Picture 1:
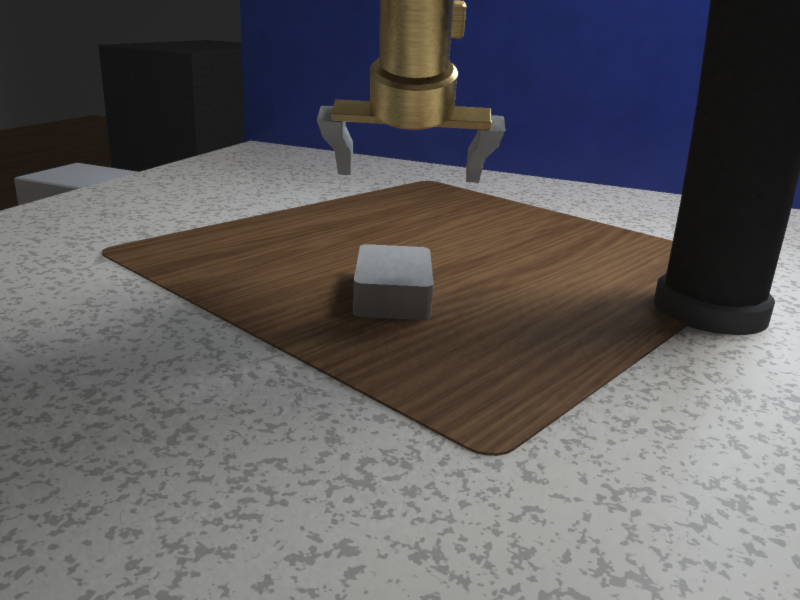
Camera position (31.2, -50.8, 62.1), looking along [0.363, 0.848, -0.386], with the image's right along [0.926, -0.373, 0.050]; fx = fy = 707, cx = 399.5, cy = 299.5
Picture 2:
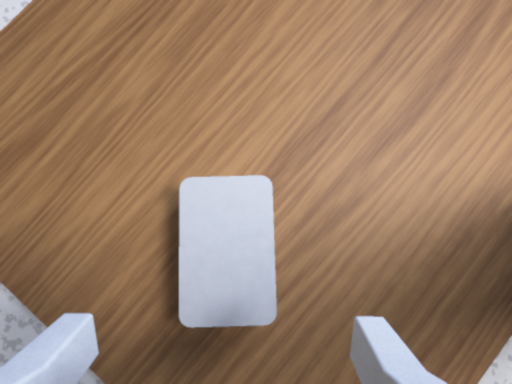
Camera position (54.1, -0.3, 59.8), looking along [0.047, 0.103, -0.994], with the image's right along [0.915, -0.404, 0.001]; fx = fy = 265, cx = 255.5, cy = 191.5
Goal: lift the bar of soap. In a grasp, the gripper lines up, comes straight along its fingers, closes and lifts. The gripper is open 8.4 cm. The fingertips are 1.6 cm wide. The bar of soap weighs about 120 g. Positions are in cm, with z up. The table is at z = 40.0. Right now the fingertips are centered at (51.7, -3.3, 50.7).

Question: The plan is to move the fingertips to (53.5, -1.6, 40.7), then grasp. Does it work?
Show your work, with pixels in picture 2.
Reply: Open fingertips: (195, 242) and (313, 244)
Their height above the table: 0.7 cm
Way in: a finger hits the bar of soap at (179, 270).
Answer: No
